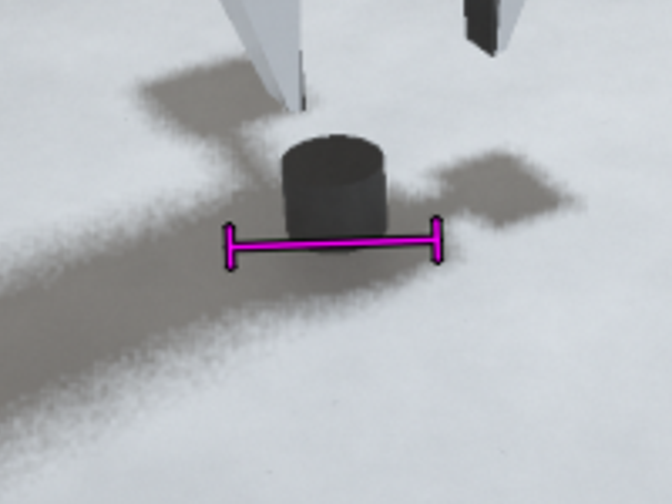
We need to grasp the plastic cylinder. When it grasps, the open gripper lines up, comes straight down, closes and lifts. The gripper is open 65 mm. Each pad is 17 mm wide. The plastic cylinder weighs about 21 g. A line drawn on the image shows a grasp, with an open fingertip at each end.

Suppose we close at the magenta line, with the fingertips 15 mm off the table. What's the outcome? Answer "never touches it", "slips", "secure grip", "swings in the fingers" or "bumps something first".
never touches it
